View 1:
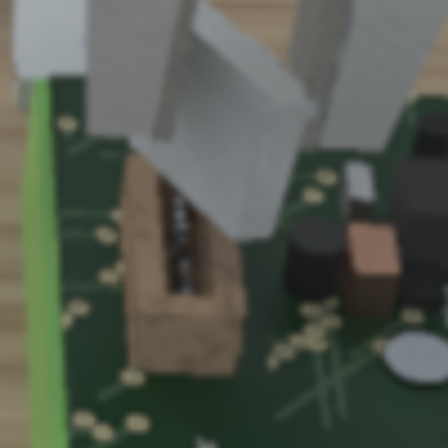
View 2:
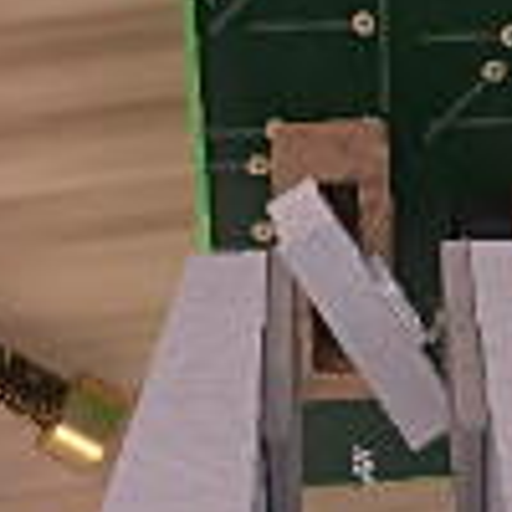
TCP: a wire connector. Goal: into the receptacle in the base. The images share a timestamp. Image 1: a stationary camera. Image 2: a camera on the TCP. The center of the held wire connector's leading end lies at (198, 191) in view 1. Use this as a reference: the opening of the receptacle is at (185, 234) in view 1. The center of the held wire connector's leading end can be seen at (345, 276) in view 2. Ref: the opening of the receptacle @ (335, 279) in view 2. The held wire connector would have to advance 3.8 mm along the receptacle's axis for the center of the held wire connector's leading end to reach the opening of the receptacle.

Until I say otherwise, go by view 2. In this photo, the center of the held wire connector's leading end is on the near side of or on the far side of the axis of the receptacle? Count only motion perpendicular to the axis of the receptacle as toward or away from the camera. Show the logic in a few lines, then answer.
View 2: leading end at (345, 276), receptacle at (335, 279)
View 1: leading end at (198, 191), receptacle at (185, 234)
Let g be the gap along the axis, d the offset away from view 2's camera, and s the offset to the right in view 2
s ≈ 0.9 mm
In view 2 it looks -0.3 mm out along the axis: 0.46 g + 0.89 d - 0.01 s = -0.3
In view 1 it looks 4.4 mm out along the axis: 0.79 g - 0.61 d + 0.08 s = 4.4
Solving: g = 3.7 mm, d = -2.3 mm
=> Near side

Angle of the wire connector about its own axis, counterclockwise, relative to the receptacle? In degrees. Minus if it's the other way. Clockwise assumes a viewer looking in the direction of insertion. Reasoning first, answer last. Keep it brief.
Across its leading end, its midline runs from (324, 290) to (367, 262)
Matched to the receptacle, that would run from (320, 278) to (371, 273)
So it's rolled about 29° counterclockwise
=> +29

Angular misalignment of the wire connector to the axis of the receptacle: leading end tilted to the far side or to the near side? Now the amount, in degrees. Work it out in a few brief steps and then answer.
If it were straight, the wire connector would be seen about 27° from end-on
It's seen about 19° from end-on
Its tail end leans 27 - 19 = 8° to the near side, so its leading end points to the far side
=> Far side, 8 deg

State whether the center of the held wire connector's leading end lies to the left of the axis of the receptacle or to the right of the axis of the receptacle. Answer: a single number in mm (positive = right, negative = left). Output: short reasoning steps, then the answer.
Leading end at (345, 276), receptacle at (335, 279)
Gap along the axis ≈ 3.8 mm
Pushed straight in, it lands at (345, 257)
Its miss has a component of 10.0 px right
Scale that way ≈ 11.13 px/mm
Offset = 10.0 / 11.13 = 0.9 mm
=> +0.9

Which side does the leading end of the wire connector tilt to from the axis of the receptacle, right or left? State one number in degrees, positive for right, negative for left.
-8

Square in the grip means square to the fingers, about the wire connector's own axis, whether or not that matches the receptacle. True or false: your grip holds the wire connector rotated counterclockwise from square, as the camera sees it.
True

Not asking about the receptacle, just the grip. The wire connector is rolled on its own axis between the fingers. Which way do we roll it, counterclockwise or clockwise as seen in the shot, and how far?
Clockwise, 30°
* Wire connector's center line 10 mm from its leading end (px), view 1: (223, 103)
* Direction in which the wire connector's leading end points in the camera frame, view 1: [-0.20, 0.83, 0.52]
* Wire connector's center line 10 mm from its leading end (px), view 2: (362, 312)
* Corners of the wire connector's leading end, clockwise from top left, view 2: (266, 204), (310, 176), (422, 345), (380, 373)
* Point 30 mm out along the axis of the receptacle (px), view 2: (338, 462)
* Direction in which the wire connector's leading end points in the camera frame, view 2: [-0.23, -0.19, 0.96]
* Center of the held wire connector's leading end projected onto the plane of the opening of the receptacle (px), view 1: (193, 220)

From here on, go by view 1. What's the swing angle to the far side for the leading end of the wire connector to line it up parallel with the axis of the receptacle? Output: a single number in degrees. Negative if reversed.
+10

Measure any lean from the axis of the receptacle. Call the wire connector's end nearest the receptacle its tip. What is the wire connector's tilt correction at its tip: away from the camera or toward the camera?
The tip needs 10° away from the camera.
